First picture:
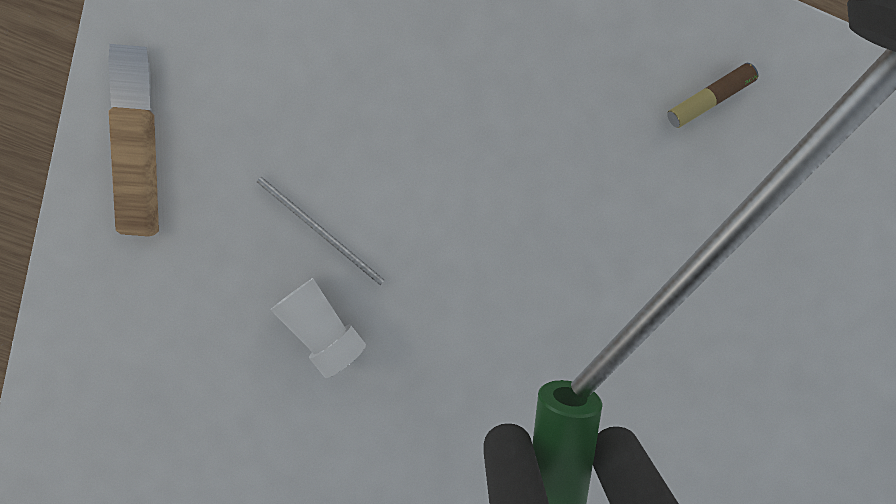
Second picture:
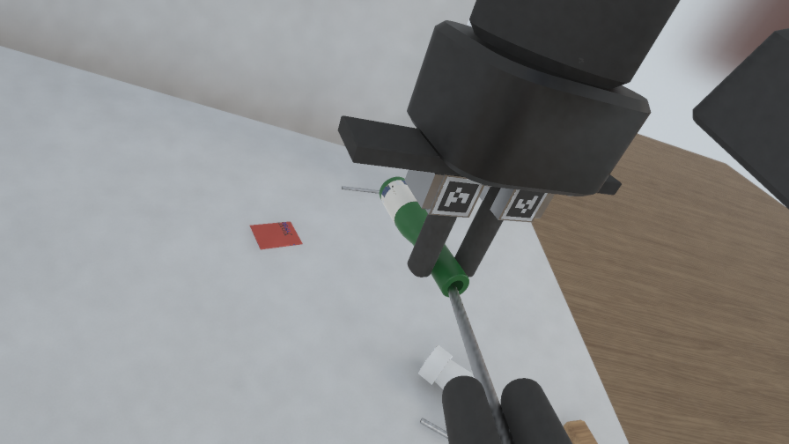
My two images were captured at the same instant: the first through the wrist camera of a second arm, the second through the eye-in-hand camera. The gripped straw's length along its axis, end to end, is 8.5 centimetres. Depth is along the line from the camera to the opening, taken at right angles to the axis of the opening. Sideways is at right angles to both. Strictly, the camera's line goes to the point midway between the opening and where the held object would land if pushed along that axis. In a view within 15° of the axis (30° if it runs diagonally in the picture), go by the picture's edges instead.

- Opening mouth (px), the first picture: (570, 396)
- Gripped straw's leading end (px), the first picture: (579, 389)
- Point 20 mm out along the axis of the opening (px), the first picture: (583, 302)
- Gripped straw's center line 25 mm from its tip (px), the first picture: (664, 302)
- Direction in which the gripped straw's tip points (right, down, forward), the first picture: [-0.43, 0.74, 0.51]
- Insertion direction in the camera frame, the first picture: [-0.04, 0.96, 0.29]
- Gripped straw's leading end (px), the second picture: (452, 290)
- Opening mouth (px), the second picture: (456, 286)
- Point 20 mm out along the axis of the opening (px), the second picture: (479, 323)
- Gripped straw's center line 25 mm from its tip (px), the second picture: (462, 318)
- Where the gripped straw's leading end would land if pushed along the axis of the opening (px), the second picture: (451, 288)
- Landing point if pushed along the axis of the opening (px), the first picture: (579, 394)
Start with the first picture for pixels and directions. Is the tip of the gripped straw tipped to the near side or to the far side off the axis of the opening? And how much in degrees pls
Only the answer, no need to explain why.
9 deg to the far side
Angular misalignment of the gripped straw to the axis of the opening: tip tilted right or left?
Left
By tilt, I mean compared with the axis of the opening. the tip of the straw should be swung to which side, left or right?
right
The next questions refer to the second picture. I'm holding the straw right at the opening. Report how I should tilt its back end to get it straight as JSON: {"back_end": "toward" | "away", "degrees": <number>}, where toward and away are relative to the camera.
{"back_end": "away", "degrees": 28}
